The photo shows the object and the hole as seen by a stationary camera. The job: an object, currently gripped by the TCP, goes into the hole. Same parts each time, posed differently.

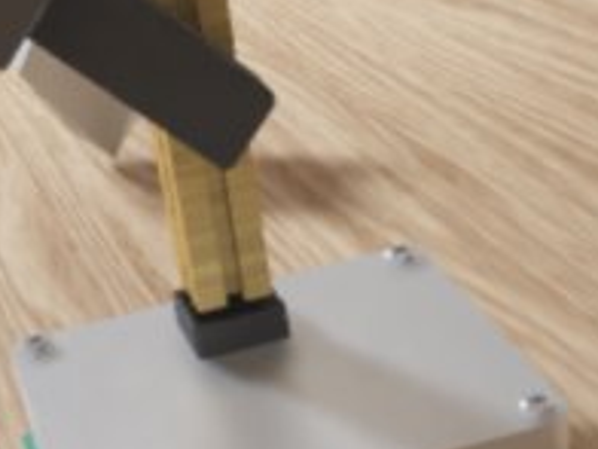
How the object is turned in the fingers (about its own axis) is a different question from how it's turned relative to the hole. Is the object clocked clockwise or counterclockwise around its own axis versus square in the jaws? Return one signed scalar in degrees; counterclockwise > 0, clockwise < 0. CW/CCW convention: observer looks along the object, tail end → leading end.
0

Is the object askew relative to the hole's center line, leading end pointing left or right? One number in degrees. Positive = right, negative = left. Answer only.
0

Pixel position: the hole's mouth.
(227, 297)

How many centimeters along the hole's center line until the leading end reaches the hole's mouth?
0.2 cm

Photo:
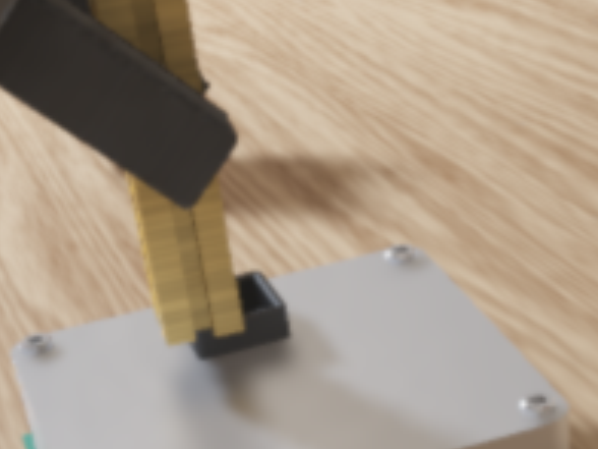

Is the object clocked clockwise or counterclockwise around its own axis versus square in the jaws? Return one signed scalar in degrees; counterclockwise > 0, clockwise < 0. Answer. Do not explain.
0

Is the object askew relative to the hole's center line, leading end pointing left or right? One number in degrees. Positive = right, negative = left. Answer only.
0

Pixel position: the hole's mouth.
(227, 297)

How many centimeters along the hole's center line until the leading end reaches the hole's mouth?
0.0 cm

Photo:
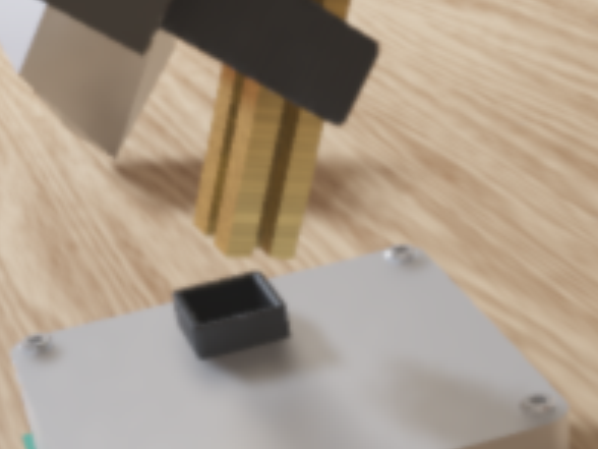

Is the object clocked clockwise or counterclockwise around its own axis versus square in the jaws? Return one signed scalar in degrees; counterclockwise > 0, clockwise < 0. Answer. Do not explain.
1

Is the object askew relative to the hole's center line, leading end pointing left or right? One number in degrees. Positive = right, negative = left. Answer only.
-20

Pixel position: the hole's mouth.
(227, 297)

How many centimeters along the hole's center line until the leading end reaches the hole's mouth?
1.1 cm

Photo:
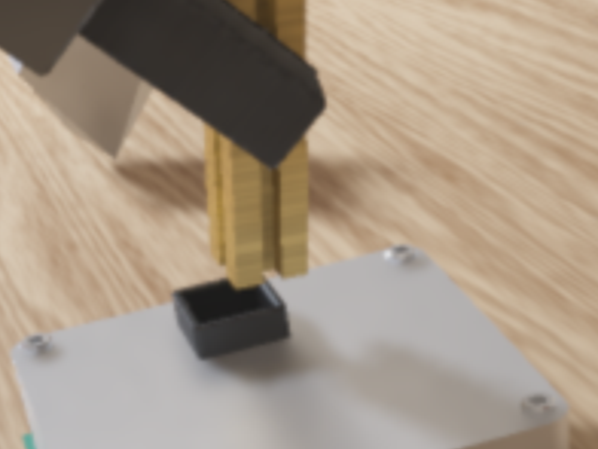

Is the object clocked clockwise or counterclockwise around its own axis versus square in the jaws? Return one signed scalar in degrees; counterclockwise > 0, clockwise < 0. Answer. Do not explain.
12

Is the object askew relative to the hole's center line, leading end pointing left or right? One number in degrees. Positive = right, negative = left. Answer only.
-7

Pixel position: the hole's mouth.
(227, 297)

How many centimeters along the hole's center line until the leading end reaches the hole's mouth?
0.5 cm

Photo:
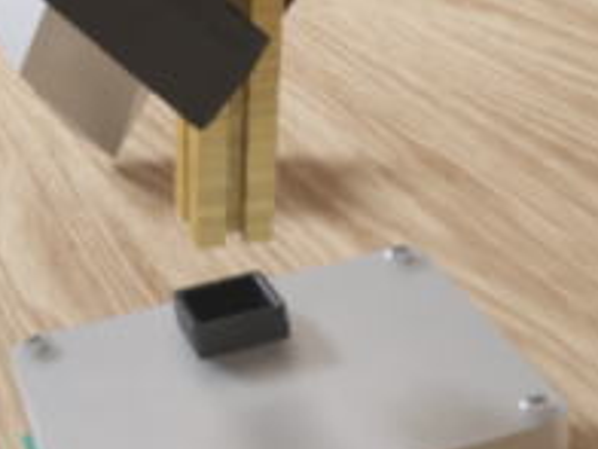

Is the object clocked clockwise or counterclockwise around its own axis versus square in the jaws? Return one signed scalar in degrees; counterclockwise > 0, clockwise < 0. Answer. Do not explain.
30

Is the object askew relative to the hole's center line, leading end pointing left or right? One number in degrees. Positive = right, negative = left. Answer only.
-9

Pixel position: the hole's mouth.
(227, 297)

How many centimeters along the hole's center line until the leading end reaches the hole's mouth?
1.5 cm

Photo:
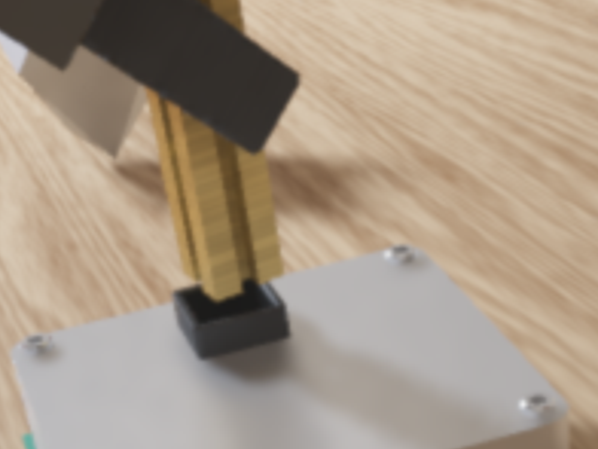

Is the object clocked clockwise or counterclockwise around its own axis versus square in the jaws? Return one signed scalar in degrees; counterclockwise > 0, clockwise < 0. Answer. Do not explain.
-2

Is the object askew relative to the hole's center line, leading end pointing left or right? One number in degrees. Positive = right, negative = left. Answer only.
1

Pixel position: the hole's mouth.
(227, 297)

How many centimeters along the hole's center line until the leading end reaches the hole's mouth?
0.5 cm
